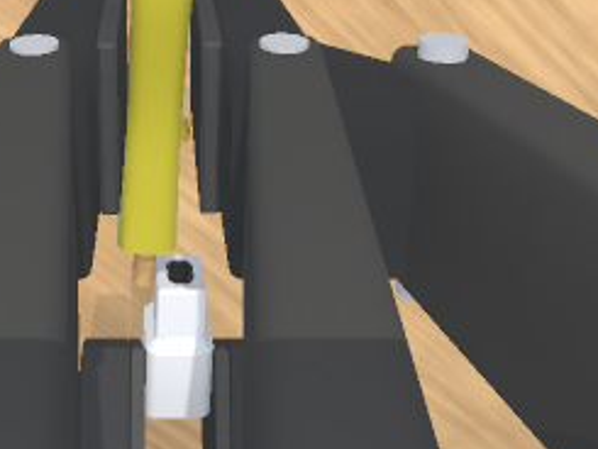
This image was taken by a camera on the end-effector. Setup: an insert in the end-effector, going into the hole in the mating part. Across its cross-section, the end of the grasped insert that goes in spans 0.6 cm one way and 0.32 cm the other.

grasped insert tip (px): (143, 276)
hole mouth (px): (179, 271)
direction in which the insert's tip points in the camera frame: [-0.06, 0.94, 0.32]

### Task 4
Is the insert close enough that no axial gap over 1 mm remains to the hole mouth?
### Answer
yes
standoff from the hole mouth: 0.2 mm
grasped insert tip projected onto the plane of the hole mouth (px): (143, 277)

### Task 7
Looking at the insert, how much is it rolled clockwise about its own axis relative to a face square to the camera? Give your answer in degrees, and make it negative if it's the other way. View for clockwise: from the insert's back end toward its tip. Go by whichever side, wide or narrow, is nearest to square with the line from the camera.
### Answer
-4

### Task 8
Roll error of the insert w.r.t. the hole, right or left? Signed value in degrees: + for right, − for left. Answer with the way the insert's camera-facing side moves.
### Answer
0

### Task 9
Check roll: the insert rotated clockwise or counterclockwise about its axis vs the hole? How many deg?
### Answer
0°

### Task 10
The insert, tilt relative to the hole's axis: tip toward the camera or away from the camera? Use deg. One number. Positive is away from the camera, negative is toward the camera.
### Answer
0

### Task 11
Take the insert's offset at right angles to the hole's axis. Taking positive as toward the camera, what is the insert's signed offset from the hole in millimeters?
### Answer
+1.9 mm

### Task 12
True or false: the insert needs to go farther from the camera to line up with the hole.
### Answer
True

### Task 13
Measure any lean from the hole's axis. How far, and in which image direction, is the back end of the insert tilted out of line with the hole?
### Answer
2° to the right

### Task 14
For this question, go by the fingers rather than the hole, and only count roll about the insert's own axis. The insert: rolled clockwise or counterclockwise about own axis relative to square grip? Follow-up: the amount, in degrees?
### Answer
counterclockwise, 3°
